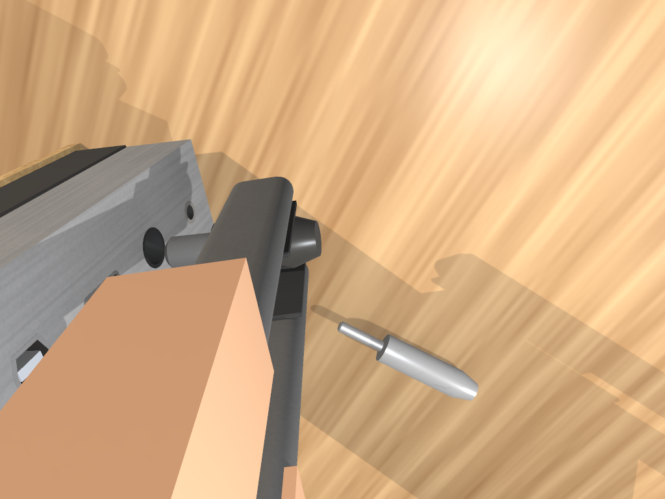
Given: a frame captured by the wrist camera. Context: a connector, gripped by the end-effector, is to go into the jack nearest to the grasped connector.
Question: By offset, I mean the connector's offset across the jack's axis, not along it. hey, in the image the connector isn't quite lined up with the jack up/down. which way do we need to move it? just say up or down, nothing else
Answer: up

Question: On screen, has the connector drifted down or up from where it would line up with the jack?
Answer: Down

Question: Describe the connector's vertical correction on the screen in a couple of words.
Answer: Move it up

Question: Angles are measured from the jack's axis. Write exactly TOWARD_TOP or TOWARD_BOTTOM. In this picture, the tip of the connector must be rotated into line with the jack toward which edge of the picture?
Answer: TOWARD_TOP

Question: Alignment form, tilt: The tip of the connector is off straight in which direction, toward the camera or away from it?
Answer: The tip is off straight by 4° toward the camera.
